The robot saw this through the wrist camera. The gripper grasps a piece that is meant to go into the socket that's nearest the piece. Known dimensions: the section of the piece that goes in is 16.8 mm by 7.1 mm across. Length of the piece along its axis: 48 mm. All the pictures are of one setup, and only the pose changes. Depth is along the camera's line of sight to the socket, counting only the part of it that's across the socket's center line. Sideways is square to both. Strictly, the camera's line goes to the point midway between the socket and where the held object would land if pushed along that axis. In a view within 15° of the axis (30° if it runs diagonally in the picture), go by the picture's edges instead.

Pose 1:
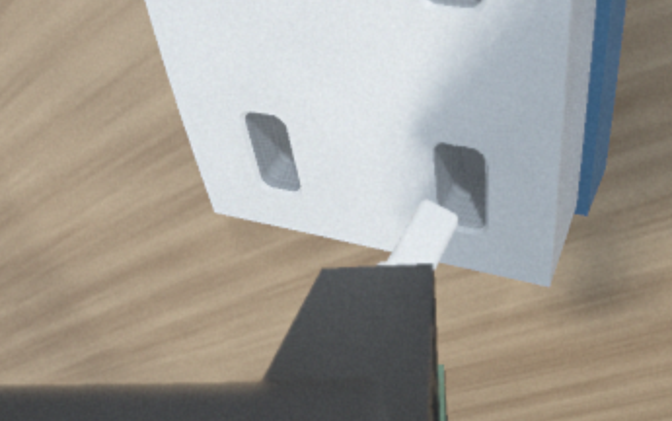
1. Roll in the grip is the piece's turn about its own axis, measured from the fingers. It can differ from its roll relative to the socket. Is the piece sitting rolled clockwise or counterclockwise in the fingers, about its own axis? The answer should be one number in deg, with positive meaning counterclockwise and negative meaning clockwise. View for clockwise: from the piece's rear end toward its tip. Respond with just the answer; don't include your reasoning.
-23
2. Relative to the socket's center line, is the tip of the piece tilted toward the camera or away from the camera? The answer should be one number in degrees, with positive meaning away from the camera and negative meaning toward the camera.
-3
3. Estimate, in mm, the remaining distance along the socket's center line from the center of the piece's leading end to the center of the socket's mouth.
10.0 mm

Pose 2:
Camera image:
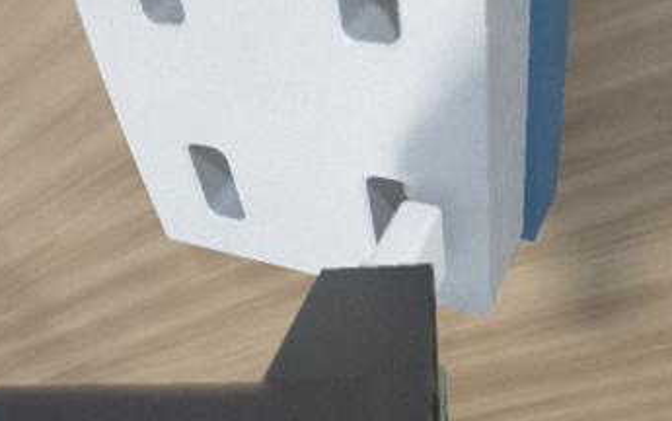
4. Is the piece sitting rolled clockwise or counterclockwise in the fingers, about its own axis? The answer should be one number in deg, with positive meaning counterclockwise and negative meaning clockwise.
0
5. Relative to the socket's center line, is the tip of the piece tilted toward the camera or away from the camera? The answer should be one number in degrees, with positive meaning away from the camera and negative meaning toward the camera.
0
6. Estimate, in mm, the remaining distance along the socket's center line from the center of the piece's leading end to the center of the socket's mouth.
2.5 mm

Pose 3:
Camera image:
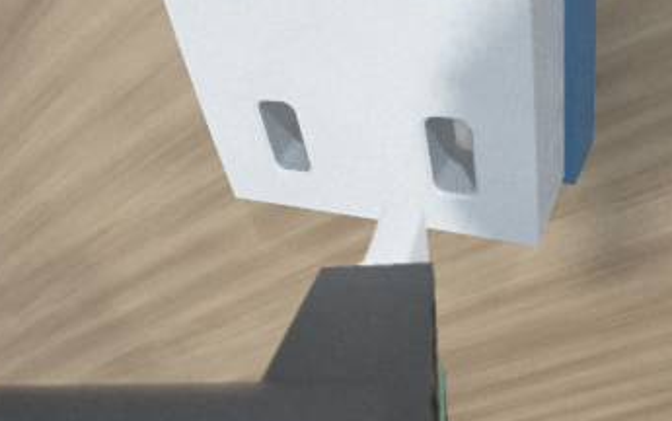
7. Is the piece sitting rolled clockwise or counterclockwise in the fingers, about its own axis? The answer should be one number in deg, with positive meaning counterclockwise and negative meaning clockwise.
0
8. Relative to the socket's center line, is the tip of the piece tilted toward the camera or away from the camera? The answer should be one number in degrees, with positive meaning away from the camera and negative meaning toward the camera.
5
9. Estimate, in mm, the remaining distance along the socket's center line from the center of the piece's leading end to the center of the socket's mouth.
24.2 mm

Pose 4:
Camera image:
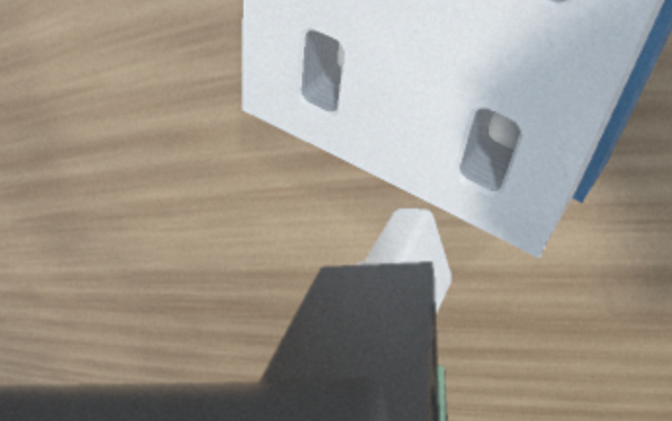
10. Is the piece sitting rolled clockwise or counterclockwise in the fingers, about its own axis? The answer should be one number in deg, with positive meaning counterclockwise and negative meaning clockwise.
12
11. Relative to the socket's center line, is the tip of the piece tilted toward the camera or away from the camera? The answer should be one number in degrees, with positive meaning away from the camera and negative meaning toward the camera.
5
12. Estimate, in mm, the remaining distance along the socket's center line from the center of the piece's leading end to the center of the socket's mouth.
24.9 mm

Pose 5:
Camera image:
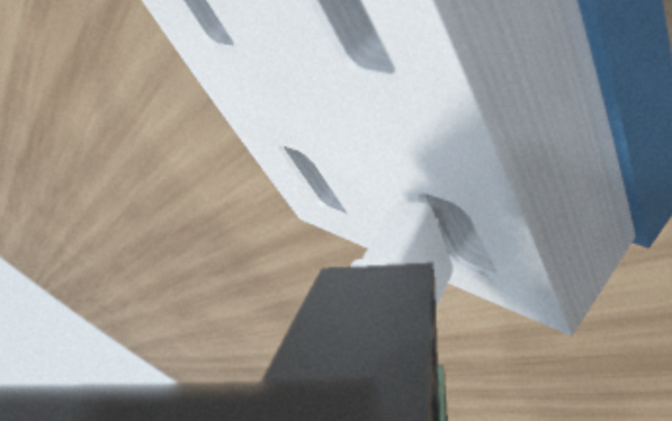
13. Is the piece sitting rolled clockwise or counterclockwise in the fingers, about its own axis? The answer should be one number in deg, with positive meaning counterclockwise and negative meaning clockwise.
13
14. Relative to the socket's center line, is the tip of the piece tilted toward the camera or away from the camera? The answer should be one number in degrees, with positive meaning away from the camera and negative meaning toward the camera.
20
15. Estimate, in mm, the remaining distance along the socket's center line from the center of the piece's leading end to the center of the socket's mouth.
2.4 mm

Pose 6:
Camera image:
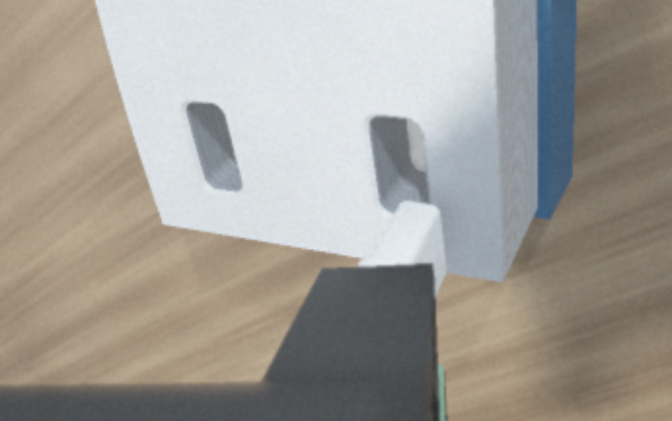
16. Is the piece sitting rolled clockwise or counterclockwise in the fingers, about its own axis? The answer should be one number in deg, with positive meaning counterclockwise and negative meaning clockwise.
2
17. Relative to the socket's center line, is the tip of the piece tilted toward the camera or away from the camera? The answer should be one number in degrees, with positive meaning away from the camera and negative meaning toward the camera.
-7
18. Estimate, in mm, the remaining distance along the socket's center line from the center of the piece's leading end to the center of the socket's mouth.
1.3 mm

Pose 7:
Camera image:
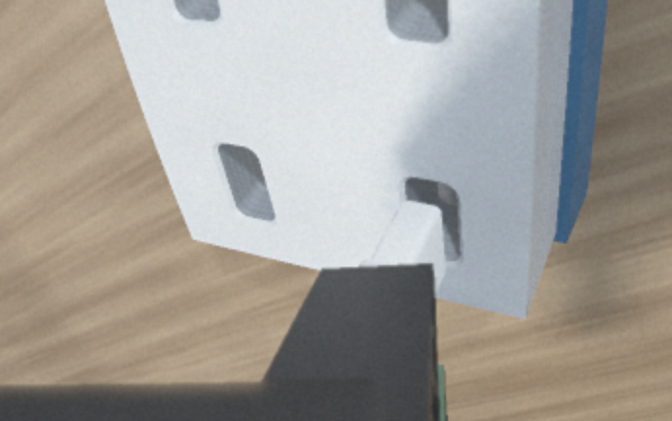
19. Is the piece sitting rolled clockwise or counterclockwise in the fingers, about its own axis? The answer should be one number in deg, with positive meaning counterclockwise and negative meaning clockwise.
0
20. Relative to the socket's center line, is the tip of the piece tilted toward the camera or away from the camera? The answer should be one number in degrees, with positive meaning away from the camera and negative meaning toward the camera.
0
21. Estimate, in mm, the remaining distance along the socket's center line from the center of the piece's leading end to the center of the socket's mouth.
3.3 mm

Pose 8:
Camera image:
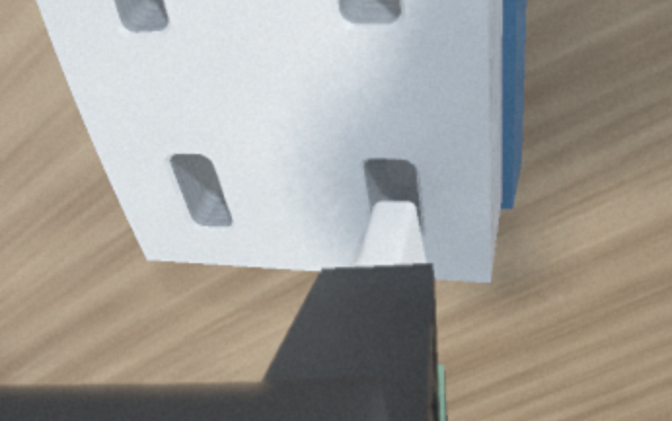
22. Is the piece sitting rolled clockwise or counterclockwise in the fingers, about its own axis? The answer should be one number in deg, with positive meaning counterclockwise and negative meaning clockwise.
4
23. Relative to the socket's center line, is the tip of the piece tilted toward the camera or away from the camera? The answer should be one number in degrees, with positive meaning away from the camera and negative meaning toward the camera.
0
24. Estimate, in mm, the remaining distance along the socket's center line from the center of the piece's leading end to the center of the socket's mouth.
7.9 mm
